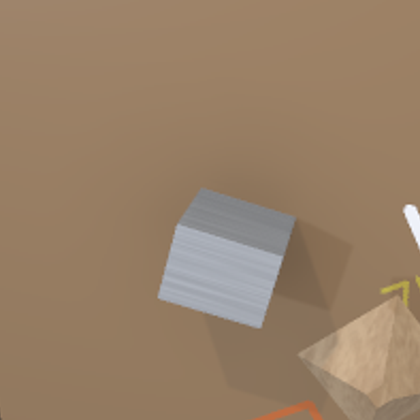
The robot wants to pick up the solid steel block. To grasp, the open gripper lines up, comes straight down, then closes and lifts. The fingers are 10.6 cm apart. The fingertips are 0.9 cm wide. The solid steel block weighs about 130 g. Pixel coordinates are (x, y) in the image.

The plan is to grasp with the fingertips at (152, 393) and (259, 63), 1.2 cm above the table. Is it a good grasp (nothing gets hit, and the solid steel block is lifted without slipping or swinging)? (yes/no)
yes
